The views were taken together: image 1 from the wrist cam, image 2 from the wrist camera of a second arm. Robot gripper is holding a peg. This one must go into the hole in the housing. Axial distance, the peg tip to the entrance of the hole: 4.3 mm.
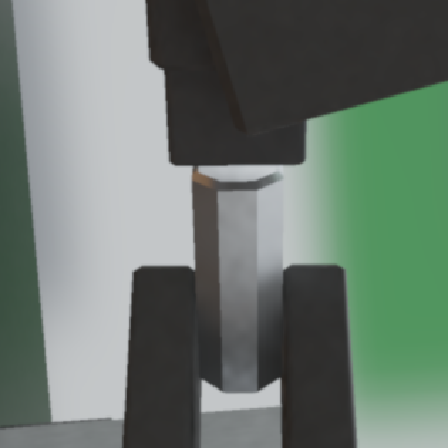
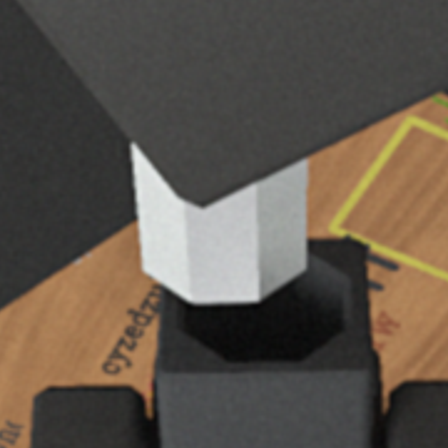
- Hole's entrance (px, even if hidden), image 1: (237, 140)
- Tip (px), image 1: (237, 164)
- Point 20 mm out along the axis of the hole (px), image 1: (239, 283)
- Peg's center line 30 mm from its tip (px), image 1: (240, 360)
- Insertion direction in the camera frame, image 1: [-0.01, -0.85, -0.52]
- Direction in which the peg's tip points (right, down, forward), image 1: [-0.01, -0.85, -0.52]
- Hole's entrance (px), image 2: (264, 302)
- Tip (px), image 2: (226, 257)
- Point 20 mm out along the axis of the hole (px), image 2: (258, 70)
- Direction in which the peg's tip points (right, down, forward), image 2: [0.00, 0.69, 0.72]
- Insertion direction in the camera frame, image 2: [0.00, 0.69, 0.72]
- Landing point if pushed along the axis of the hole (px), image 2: (228, 302)
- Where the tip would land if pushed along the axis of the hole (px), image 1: (237, 132)

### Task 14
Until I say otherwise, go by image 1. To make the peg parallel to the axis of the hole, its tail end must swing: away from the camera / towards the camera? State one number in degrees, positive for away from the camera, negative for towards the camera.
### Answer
0

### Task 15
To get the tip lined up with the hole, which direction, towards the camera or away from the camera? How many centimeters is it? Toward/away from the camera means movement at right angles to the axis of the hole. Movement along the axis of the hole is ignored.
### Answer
Towards, 0.27 cm

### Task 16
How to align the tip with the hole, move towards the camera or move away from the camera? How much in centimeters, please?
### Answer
Towards, 0.27 cm

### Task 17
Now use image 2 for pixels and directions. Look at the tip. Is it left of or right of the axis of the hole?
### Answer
Left

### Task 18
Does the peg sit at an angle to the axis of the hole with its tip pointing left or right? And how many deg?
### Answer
0°
